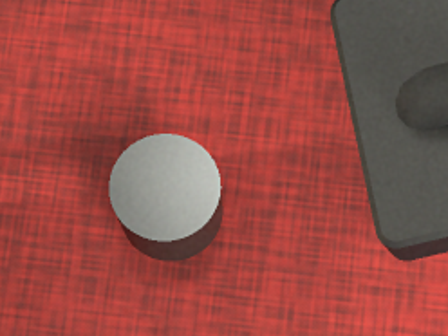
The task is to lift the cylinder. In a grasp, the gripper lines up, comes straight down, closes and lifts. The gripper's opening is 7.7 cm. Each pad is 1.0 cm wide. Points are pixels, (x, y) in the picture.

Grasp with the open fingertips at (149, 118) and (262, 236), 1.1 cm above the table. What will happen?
It slips out as the fingers close.
